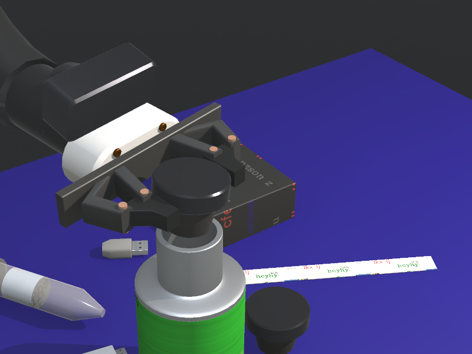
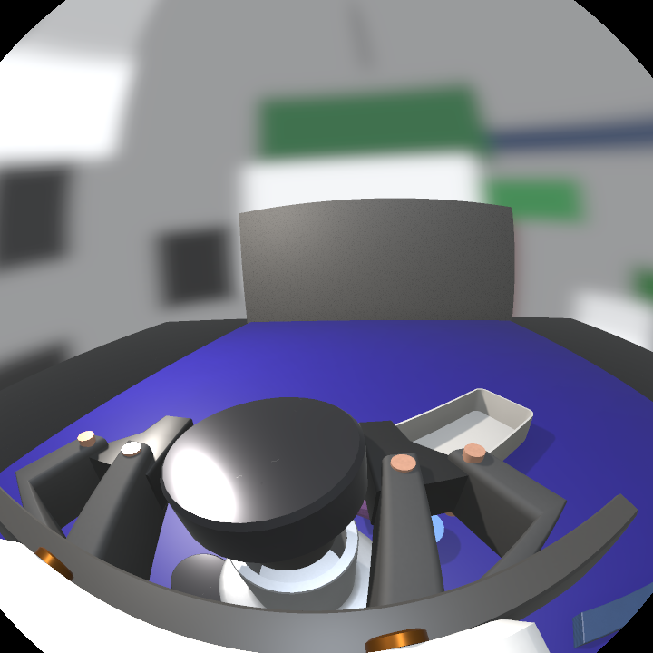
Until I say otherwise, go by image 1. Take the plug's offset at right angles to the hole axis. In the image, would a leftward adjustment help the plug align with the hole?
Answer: No
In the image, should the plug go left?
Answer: No
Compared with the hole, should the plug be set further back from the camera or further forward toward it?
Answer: Further forward
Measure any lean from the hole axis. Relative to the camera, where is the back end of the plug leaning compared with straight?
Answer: Away from the camera
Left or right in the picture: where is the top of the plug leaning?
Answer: Right
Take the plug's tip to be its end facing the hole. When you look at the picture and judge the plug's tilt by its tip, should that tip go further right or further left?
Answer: The tip should go further right.
